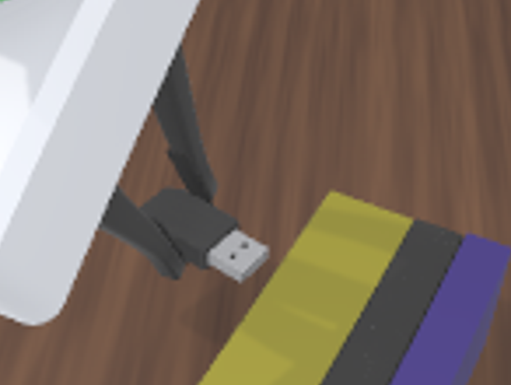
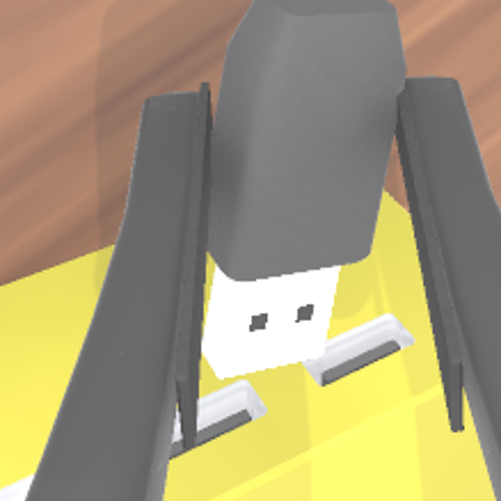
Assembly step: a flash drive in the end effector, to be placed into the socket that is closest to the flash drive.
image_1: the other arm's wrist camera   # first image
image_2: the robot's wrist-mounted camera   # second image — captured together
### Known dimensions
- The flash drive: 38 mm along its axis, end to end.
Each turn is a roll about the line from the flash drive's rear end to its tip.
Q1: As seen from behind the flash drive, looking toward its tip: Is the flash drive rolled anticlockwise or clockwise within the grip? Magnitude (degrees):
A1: Anticlockwise, 28°
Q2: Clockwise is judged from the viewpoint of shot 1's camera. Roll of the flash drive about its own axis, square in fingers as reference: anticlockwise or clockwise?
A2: Clockwise
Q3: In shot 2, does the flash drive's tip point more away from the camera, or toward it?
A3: Away
